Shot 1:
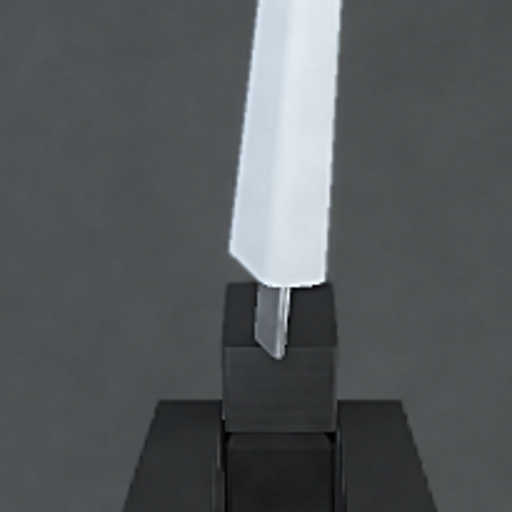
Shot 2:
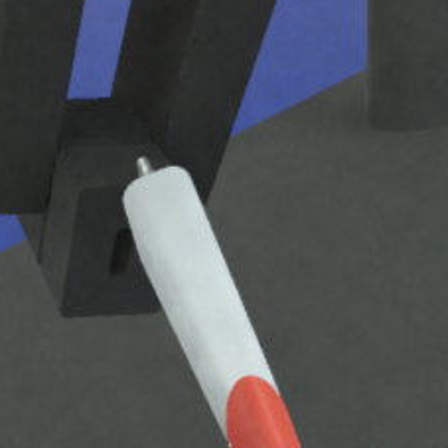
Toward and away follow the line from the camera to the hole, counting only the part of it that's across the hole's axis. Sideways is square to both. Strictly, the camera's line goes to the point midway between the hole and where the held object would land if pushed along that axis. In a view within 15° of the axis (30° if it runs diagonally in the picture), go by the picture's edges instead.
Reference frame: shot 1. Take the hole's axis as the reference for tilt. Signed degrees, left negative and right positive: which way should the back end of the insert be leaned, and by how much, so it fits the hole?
-5°
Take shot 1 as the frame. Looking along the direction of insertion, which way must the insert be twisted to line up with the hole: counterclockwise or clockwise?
clockwise
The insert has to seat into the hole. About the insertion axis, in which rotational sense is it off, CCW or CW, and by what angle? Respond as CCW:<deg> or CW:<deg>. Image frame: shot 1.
CCW:25
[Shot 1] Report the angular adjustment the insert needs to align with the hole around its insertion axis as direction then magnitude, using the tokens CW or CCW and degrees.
CW 25
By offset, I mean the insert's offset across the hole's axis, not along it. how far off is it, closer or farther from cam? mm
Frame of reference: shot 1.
closer, 8.5 mm
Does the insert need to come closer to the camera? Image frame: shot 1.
No.
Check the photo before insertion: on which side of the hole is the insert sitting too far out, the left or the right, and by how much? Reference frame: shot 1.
The left, 1.1 mm
